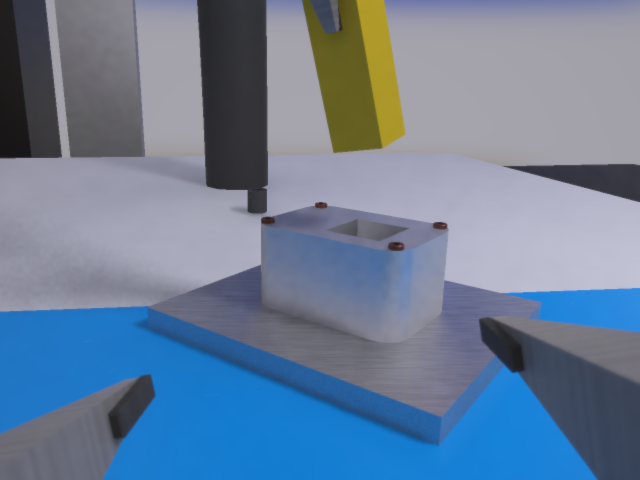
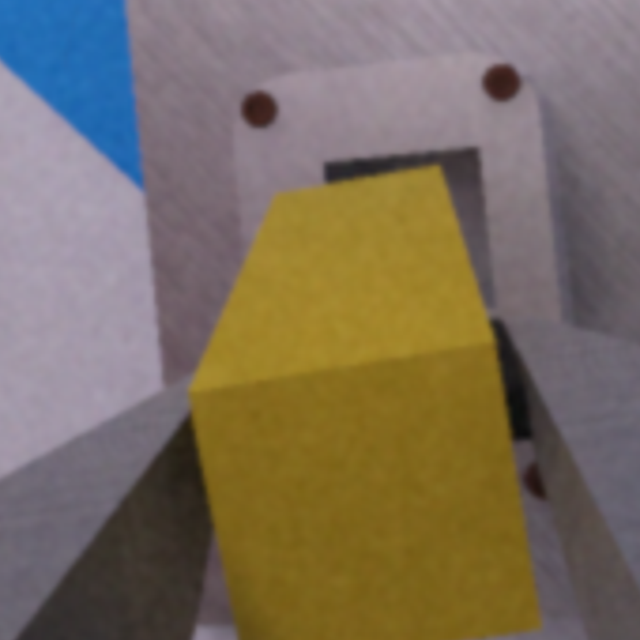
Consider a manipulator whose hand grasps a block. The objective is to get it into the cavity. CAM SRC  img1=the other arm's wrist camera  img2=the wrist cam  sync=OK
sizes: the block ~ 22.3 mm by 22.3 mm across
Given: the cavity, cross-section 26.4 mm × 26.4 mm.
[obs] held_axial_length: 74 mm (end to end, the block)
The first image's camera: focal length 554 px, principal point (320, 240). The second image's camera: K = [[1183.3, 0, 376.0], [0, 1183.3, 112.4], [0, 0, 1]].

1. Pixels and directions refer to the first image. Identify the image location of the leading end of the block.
(369, 143)
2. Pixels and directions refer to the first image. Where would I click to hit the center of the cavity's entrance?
(367, 229)
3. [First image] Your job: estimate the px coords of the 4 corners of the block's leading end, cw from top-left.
(333, 153), (358, 139), (405, 134), (382, 148)
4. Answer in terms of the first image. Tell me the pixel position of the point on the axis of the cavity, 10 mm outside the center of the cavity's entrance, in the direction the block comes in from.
(368, 206)
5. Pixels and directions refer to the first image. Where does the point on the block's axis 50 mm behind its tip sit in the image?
(346, 15)
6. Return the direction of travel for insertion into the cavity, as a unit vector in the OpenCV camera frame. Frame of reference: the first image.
[-0.02, 0.96, 0.27]
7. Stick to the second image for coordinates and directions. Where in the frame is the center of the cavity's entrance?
(408, 234)
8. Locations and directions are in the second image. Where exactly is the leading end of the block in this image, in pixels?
(371, 259)
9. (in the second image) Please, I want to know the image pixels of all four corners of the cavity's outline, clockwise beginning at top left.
(322, 162), (479, 146), (496, 308), (338, 319)
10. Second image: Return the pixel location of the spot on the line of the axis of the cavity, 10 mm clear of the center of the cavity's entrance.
(397, 240)
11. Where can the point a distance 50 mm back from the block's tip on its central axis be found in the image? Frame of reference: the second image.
(369, 394)
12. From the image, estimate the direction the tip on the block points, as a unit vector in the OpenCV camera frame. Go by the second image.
[0.00, -0.13, 0.99]
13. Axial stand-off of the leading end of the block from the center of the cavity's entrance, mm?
36.6 mm
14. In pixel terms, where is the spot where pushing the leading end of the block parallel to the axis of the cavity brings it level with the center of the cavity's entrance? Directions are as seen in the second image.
(416, 233)
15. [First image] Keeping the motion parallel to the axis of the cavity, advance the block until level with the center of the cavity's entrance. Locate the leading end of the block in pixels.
(366, 229)
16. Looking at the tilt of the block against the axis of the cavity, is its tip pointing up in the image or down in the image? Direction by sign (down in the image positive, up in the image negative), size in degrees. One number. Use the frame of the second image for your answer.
-8
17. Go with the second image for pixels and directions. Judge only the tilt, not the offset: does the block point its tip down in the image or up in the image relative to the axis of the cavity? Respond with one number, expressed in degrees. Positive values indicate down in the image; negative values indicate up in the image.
-8
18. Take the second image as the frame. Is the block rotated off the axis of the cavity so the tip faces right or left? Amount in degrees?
left, 11°
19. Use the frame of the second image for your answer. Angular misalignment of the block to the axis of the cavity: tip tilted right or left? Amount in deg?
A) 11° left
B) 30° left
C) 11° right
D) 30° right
A
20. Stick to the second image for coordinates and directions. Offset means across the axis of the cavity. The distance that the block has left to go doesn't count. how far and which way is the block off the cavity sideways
1.4 mm right
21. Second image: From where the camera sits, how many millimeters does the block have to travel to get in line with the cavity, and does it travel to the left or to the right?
1.4 mm, to the left
